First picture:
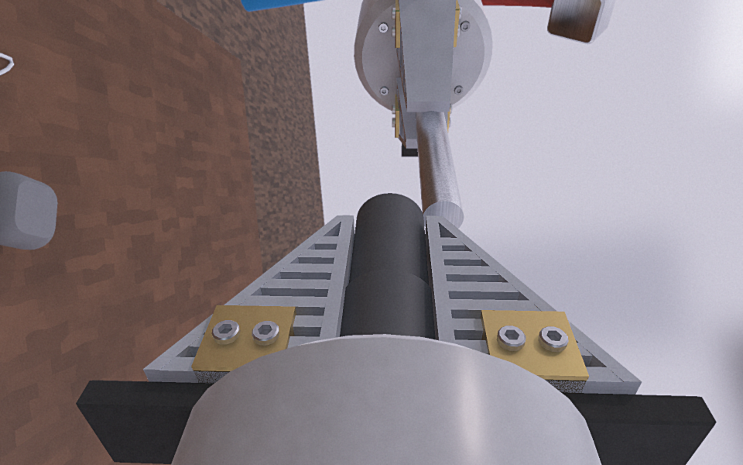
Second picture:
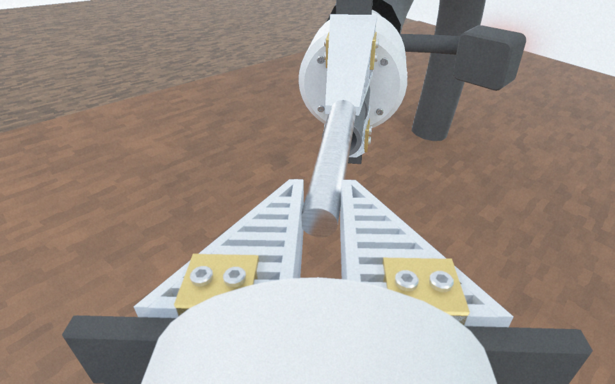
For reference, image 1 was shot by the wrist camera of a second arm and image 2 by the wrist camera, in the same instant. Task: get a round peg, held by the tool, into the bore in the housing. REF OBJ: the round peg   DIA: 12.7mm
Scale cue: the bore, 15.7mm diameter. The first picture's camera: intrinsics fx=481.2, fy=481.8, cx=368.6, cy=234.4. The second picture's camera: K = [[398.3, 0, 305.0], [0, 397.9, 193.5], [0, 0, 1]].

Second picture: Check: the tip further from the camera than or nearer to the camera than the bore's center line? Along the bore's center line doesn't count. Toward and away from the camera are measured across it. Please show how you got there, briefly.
The second picture: tip at (343, 112), bore at (341, 140)
The first picture: tip at (443, 218), bore at (390, 221)
Let g be the gap along the axis, d the offset away from the second picture's camera, and s the offset to the right in the second picture
s ≈ -2.2 mm
In the second picture it looks -13.6 mm out along the axis: 0.5 g + 0.87 d + 0.01 s = -13.6
In the first picture it looks 1.1 mm out along the axis: 0.58 g - 0.14 d + 0.8 s = 1.1
Solving: g = 1.0 mm, d = -16.2 mm
Final answer: Nearer
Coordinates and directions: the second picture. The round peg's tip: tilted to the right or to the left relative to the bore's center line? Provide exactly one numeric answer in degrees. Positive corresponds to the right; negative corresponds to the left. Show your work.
Tip at (343, 112)
50 mm back along its center line: (330, 167)
If it were straight, that would be at (330, 167)
The difference has a component of 0.0 px to the right
At about 2.54 px/mm, that's 0.0 / 2.54 = 0.0 mm
Its tail end leans asin(0.0 / 50) = 0° that way
Final answer: 0
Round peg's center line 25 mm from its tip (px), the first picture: (437, 177)
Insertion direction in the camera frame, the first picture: [-0.05, 0.60, -0.80]
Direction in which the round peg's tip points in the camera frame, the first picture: [-0.05, 0.60, -0.80]
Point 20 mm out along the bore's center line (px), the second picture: (337, 160)
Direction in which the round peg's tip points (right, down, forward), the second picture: [0.17, -0.60, 0.78]
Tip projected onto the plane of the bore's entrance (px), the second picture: (343, 111)
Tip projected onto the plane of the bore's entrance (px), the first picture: (443, 220)
